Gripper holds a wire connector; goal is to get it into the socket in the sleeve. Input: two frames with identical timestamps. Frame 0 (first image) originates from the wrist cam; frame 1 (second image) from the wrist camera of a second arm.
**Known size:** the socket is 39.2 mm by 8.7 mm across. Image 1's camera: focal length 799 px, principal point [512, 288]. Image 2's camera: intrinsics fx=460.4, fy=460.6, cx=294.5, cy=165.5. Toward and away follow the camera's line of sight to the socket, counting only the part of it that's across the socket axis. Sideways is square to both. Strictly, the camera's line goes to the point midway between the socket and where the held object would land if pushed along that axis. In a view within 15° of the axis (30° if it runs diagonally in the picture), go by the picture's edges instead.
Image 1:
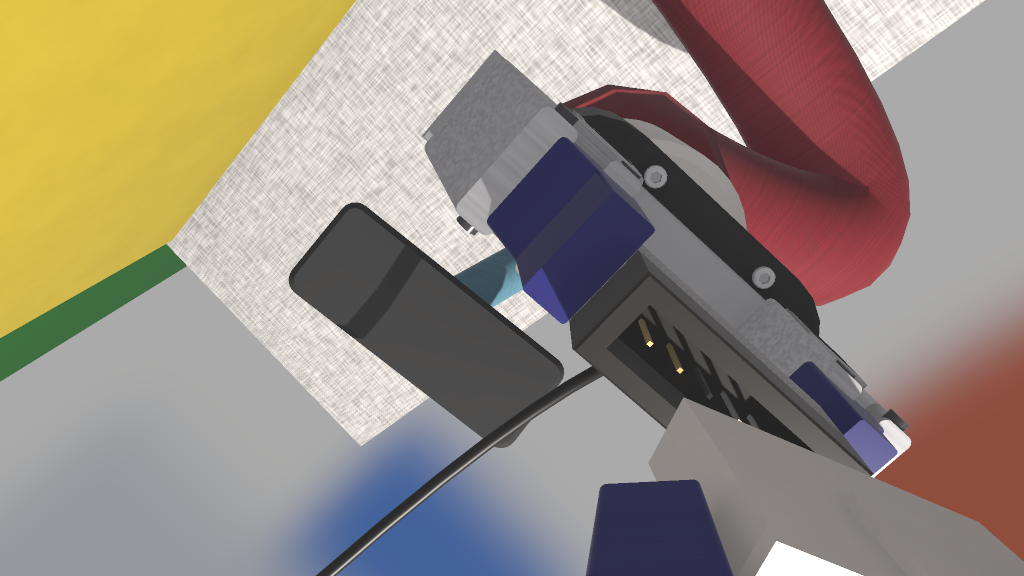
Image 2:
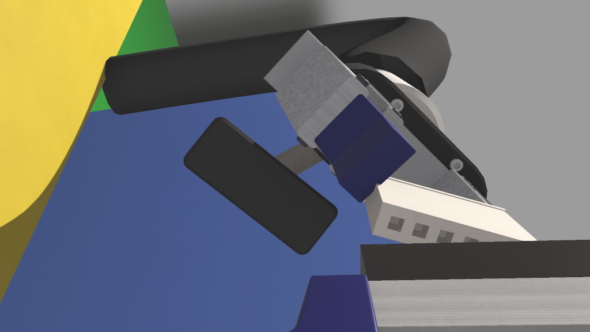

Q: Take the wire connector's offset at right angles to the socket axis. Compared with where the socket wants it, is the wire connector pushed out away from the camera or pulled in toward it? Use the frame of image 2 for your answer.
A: Pushed out
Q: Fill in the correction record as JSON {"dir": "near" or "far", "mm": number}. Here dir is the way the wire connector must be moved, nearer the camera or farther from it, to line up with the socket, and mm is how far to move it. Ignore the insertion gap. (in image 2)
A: {"dir": "near", "mm": 5}
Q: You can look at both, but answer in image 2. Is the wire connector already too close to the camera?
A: No
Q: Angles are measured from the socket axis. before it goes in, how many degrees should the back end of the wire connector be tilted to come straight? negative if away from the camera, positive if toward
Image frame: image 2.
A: +5°
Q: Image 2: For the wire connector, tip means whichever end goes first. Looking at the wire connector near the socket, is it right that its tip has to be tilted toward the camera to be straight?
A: No
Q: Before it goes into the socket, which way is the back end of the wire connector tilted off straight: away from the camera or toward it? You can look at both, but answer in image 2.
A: The back end is tilted 5° away from the camera.
